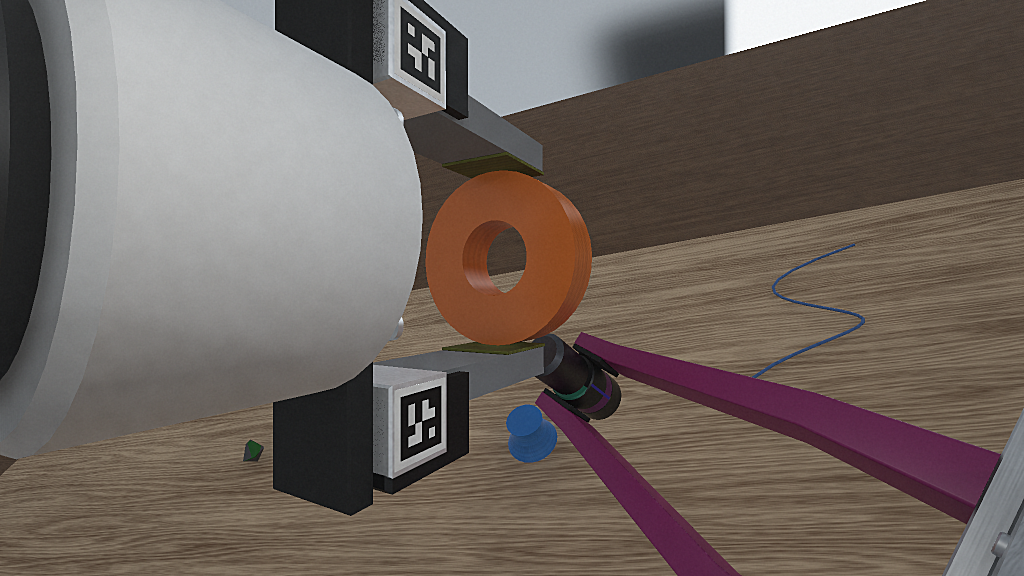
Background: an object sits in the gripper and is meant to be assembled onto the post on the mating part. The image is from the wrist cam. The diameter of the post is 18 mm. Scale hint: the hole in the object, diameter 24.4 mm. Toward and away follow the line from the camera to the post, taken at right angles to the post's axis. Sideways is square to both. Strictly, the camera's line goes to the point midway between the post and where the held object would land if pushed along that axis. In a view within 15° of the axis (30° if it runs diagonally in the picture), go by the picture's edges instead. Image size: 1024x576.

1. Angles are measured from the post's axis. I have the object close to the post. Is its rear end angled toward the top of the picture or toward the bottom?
Bottom
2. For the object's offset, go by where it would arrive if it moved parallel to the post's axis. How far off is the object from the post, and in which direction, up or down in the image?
19.5 mm up
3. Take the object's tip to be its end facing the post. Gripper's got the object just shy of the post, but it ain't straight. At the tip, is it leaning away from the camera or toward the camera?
Away
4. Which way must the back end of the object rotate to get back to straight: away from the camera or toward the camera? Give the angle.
Away from the camera, 25°
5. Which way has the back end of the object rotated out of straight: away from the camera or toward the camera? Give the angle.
Toward the camera, 25°
